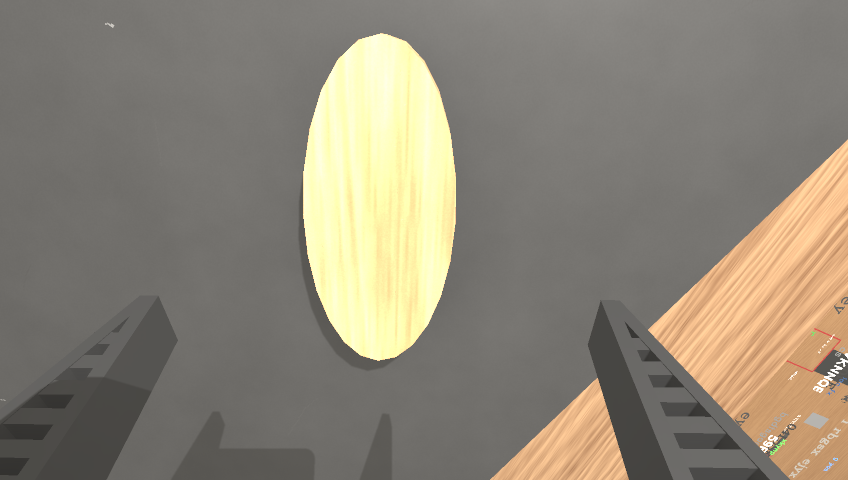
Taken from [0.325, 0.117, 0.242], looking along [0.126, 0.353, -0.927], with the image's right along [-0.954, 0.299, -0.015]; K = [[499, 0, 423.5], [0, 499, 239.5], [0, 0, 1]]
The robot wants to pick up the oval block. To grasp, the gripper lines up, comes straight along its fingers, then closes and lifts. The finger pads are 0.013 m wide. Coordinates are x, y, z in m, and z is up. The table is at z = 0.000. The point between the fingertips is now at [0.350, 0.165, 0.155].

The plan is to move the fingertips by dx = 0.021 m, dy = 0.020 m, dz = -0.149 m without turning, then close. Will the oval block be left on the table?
No
